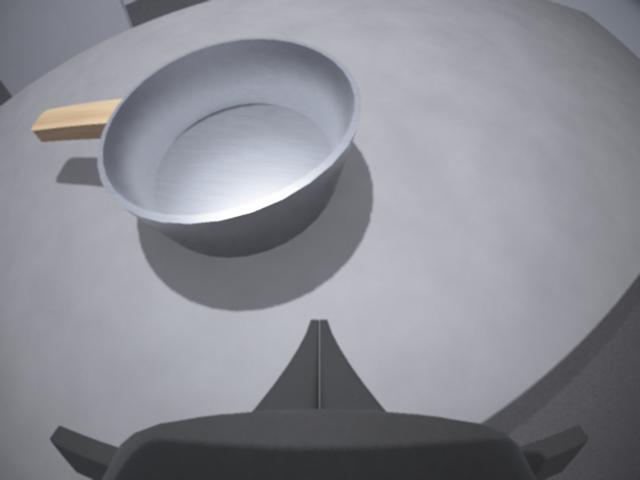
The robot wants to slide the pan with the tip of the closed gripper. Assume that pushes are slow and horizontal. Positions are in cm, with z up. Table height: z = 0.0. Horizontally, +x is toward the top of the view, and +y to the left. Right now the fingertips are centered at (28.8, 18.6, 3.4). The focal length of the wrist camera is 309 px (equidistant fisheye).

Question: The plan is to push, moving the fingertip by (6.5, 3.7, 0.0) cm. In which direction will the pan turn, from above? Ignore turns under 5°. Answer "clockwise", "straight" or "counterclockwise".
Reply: straight

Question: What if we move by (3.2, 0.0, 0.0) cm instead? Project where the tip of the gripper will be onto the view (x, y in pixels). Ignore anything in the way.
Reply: (319, 257)

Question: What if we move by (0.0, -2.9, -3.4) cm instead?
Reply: (379, 343)
